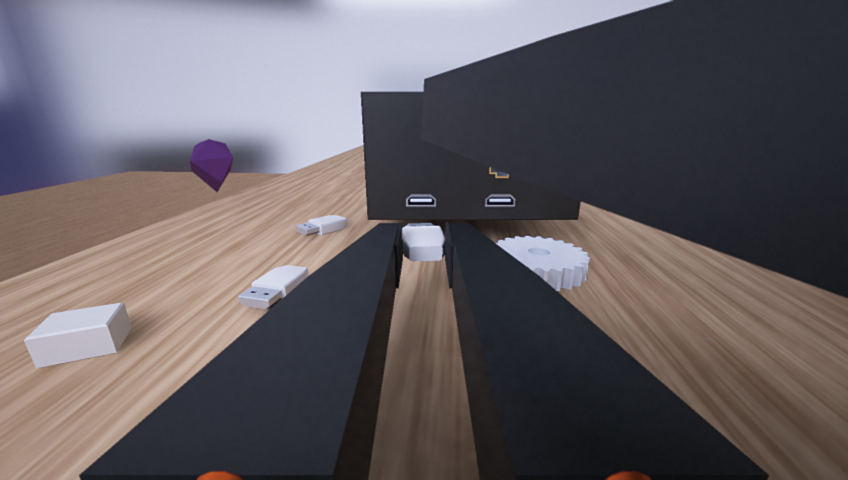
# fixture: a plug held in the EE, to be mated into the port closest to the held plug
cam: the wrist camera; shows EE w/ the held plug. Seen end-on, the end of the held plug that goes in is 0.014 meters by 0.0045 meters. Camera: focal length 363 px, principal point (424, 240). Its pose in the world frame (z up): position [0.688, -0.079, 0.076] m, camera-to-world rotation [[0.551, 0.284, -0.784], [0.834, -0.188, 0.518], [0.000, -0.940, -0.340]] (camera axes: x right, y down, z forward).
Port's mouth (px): (421, 200)
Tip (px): (420, 227)
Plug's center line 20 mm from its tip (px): (423, 243)
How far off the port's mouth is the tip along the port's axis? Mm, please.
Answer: Unclear from nearly end-on: roughly 29 to 50 mm. A side view would help.
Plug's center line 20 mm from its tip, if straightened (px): (419, 243)
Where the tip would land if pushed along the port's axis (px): (420, 205)
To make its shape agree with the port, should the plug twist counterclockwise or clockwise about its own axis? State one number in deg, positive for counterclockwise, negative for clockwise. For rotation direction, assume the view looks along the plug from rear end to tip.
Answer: 0
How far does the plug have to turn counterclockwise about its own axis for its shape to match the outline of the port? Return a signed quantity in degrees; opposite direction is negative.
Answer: 0
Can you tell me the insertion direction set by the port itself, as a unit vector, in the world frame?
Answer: [-0.83, 0.55, 0.00]
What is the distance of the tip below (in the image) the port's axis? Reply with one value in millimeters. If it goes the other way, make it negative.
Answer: 3
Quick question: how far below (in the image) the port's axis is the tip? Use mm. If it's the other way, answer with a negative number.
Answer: 3
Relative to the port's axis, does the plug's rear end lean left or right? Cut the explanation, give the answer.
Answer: Right
